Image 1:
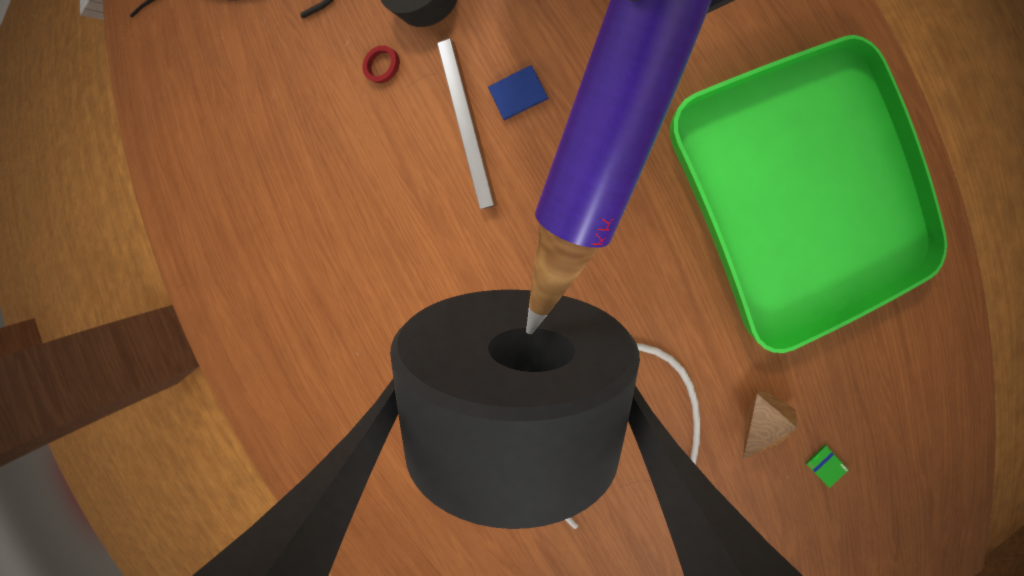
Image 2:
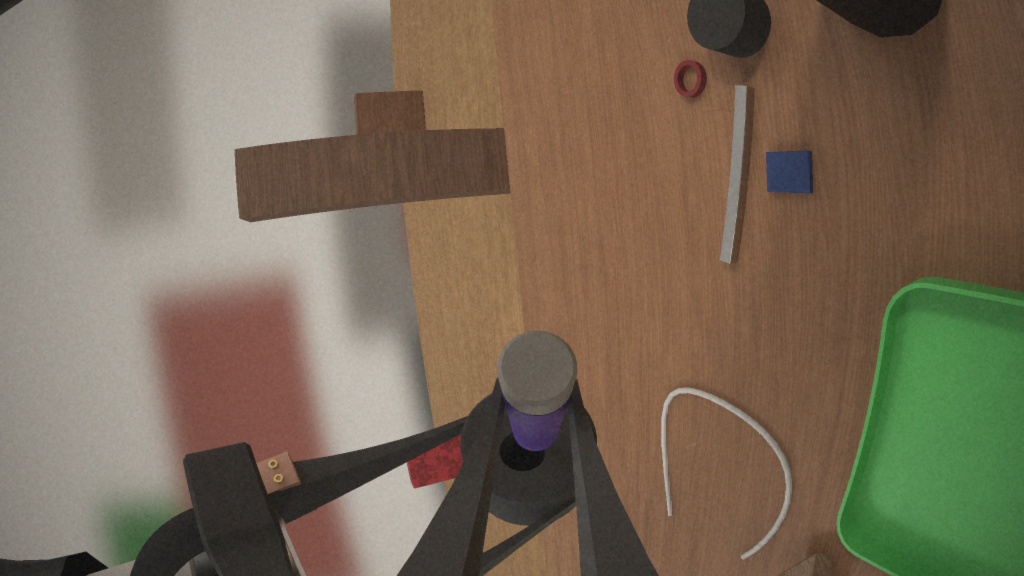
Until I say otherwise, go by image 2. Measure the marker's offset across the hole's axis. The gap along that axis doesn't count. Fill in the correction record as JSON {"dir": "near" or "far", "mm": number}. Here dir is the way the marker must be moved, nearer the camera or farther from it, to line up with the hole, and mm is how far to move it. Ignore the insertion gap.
{"dir": "near", "mm": 4.6}
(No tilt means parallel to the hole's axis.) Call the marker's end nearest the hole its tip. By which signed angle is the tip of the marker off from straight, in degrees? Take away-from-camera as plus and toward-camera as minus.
+20°
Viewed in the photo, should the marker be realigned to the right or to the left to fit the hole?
Left
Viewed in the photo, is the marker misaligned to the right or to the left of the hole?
Right
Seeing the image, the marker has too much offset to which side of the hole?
The right
